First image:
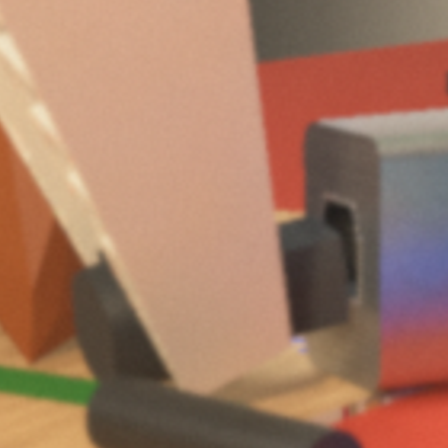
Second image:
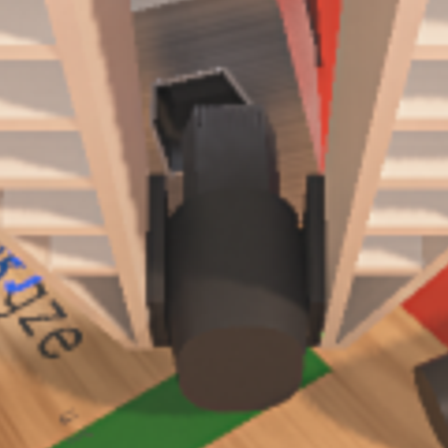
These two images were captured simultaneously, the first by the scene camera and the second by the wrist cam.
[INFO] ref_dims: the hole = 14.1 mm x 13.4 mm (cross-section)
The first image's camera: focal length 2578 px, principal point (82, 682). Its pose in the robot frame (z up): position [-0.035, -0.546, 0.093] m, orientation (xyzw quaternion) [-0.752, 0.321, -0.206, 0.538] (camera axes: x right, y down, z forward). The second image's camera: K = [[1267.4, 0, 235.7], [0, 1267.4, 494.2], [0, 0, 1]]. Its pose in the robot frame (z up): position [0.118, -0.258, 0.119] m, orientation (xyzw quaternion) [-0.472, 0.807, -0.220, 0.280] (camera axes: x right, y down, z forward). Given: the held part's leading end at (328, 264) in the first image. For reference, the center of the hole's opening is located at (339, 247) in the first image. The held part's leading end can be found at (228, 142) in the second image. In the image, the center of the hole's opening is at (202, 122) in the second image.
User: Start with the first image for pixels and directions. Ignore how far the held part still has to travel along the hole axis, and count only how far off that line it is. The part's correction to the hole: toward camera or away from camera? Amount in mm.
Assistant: Away from camera, 2.8 mm.
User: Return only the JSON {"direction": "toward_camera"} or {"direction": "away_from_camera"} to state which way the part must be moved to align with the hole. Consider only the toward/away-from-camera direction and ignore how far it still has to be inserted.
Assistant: {"direction": "away_from_camera"}
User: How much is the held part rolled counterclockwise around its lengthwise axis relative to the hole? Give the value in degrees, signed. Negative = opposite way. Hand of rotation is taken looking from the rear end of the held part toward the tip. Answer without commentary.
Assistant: -14
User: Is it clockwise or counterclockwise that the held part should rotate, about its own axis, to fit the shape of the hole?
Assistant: Counterclockwise
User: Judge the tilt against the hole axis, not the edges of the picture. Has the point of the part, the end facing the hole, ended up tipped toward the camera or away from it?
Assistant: Toward the camera
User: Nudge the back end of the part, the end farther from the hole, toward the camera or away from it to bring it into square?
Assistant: Toward the camera
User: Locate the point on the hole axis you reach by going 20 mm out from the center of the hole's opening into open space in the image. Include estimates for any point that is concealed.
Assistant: (218, 260)
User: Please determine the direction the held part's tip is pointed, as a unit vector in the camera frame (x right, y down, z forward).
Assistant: [0.92, -0.30, 0.27]
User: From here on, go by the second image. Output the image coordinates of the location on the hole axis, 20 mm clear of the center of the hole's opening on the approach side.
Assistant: (200, 213)
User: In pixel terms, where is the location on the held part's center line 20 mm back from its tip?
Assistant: (234, 253)
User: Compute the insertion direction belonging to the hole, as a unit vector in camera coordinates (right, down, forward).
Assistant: [0.00, -0.77, 0.64]
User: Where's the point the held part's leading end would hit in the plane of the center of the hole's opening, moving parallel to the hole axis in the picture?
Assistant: (228, 128)
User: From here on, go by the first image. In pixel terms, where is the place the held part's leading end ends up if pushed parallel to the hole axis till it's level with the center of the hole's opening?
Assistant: (348, 262)
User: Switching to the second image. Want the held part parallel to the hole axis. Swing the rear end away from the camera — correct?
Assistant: No
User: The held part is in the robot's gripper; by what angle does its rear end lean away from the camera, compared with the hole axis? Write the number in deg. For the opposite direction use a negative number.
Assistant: +9
